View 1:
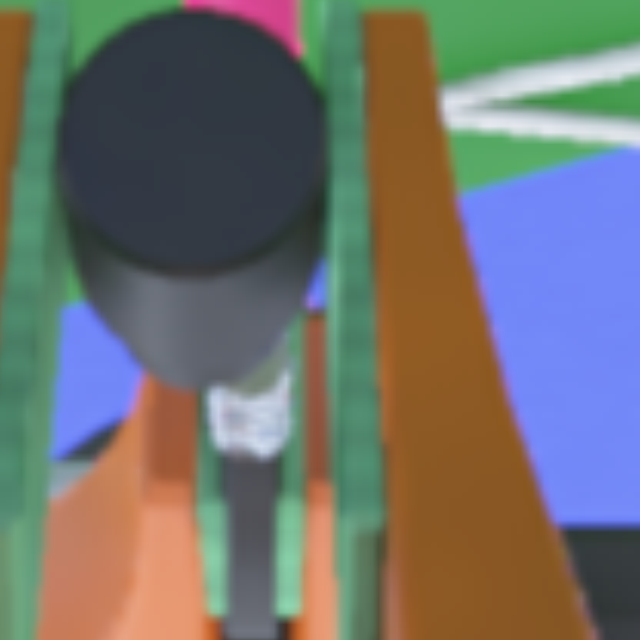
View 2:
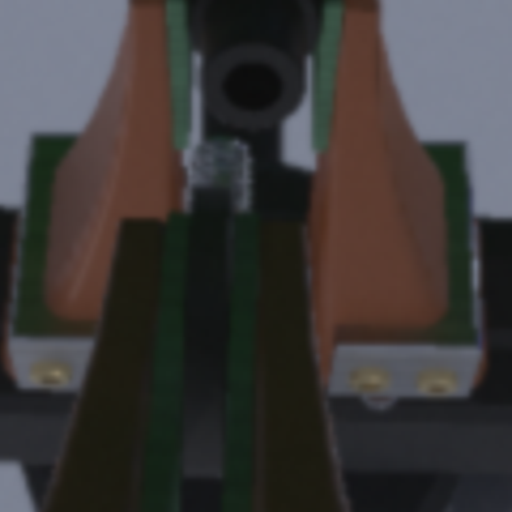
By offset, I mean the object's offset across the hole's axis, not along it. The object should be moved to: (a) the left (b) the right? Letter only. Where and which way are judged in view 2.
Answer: b
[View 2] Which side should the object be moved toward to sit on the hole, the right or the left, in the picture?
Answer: right
